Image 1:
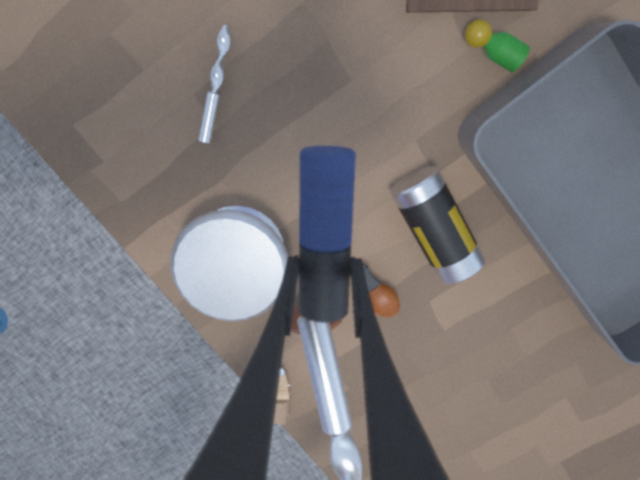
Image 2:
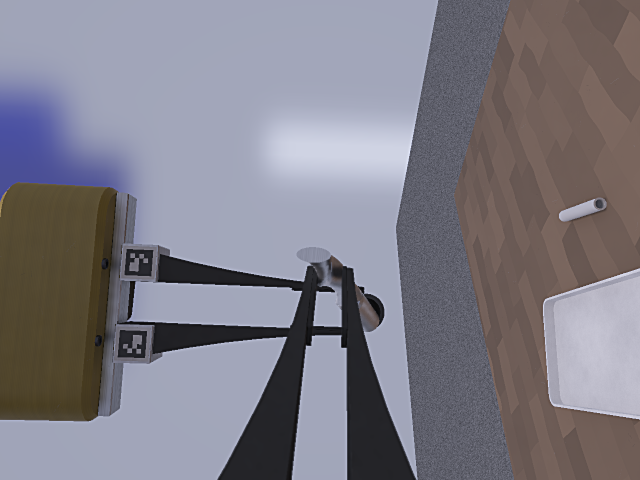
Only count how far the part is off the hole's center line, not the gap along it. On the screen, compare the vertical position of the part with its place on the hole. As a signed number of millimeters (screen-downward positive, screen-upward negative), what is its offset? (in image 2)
+3.9 mm
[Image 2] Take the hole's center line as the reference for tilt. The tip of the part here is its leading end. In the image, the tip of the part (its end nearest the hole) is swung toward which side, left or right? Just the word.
right
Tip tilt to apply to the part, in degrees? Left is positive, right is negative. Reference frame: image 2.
+14°
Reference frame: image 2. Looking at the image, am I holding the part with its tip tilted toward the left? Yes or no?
No
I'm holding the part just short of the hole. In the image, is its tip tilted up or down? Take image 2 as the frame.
Down
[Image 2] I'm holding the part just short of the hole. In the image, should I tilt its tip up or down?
Up
